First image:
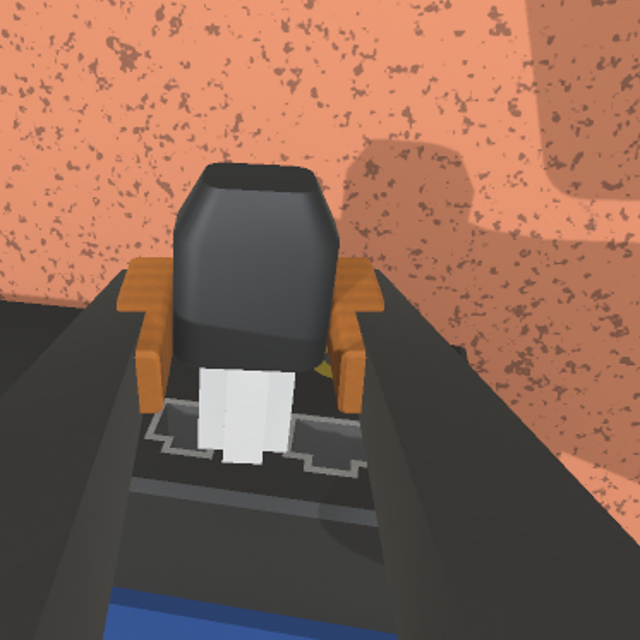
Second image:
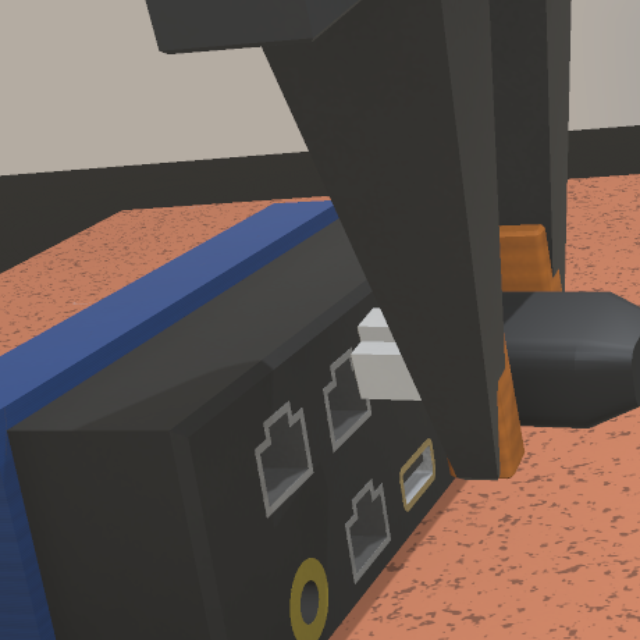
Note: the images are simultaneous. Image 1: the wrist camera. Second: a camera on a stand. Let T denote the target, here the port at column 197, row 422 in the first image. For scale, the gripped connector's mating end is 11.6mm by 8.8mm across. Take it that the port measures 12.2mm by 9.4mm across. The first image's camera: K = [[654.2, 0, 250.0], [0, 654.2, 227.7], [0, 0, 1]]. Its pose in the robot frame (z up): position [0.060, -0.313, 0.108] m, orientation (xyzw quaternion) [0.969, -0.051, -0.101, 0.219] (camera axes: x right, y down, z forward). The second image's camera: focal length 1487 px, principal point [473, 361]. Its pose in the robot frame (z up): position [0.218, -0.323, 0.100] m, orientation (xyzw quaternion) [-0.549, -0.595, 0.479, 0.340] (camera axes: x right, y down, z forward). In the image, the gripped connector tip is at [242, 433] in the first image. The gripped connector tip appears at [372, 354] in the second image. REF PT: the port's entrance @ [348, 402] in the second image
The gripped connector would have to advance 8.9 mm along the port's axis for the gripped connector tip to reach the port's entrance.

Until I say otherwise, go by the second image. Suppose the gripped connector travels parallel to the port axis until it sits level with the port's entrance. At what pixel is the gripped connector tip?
[310, 355]
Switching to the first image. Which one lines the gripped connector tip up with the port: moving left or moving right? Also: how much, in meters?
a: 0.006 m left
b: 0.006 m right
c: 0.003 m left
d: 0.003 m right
a
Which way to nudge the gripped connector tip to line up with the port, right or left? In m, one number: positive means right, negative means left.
-0.006
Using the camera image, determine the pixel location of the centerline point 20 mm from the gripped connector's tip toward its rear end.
[251, 308]
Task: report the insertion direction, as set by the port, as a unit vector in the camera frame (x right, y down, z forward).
[0.00, 0.90, 0.44]
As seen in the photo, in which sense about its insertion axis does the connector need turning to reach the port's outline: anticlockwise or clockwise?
clockwise
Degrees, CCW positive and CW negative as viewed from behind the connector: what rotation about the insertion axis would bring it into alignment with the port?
-10°
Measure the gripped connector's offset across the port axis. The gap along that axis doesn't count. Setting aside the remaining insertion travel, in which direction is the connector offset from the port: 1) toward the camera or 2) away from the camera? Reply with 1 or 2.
1
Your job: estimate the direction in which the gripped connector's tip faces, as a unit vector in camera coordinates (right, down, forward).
[-0.06, 0.90, 0.44]
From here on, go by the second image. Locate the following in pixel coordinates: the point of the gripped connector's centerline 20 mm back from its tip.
[514, 357]
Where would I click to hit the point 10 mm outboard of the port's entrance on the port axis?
[414, 402]
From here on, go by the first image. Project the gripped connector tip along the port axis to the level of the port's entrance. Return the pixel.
[242, 481]
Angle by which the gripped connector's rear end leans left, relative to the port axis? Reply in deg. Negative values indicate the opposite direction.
-3
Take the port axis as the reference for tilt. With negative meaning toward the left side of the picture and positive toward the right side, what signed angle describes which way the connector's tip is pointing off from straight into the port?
-3°
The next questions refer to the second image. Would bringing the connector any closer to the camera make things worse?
Yes
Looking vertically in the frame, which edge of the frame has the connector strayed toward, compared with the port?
The top edge
